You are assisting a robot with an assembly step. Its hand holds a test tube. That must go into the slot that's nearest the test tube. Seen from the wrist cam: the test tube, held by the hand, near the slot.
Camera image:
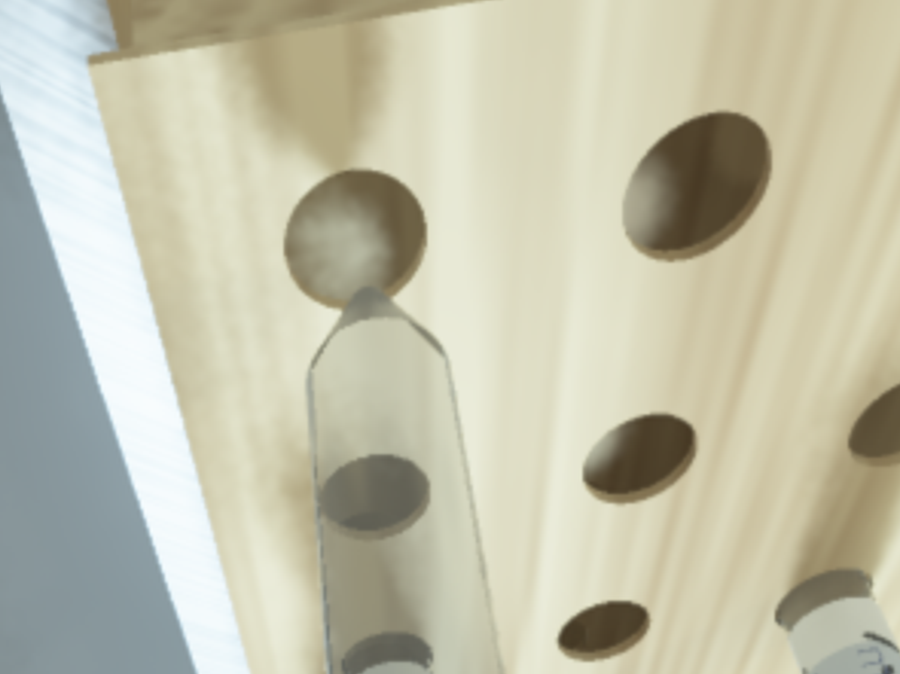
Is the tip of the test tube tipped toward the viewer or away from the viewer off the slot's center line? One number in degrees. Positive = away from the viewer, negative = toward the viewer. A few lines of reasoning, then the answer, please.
If it were straight, the test tube would be seen about 35° from end-on
It's seen about 34° from end-on
Its rear end leans 35 - 34 = 1° toward the viewer, so its tip points away from the viewer
Final answer: +1

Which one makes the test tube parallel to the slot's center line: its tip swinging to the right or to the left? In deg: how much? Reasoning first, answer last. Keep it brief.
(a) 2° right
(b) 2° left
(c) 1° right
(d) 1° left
Tip at (368, 302)
30 mm back along its center line: (396, 532)
If it were straight, that would be at (410, 531)
The difference has a component of 14.0 px to the left
At about 12.32 px/mm, that's 14.0 / 12.32 = 1.1 mm
Its rear end leans asin(1.1 / 30) = 2° that way, so its tip points to the right
Final answer: b

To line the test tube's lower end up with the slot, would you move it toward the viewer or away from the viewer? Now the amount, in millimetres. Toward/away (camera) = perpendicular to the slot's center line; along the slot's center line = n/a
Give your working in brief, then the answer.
Tip at (368, 302), slot at (355, 244)
Gap along the axis ≈ 10.0 mm
Pushed straight in, it lands at (356, 239)
Its miss has a component of 4.2 px toward the viewer
Scale that way ≈ 9.6 px/mm
Offset = 4.2 / 9.6 = 0.4 mm
Final answer: 0.4 mm away
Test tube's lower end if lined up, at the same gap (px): (367, 306)
